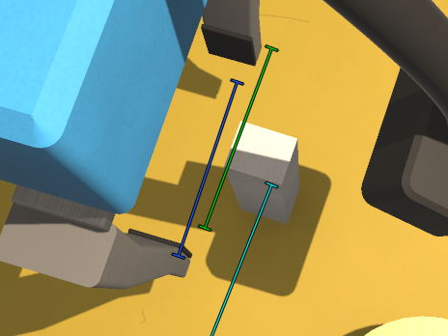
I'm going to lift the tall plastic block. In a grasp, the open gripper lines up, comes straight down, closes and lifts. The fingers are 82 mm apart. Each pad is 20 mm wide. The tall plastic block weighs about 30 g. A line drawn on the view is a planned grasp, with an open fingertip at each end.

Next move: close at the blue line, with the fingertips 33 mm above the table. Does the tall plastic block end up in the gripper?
No
